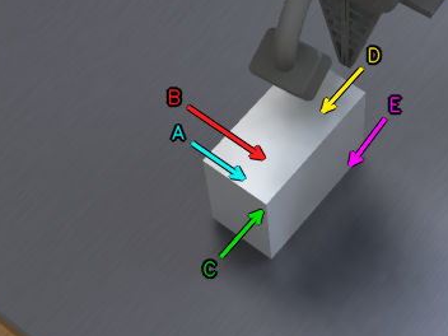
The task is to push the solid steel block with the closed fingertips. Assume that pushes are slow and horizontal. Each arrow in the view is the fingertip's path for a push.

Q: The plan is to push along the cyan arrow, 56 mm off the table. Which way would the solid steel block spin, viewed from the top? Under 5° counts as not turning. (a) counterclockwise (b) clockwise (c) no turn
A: a

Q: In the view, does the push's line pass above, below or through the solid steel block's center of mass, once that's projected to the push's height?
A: Below it

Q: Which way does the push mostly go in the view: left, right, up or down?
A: right
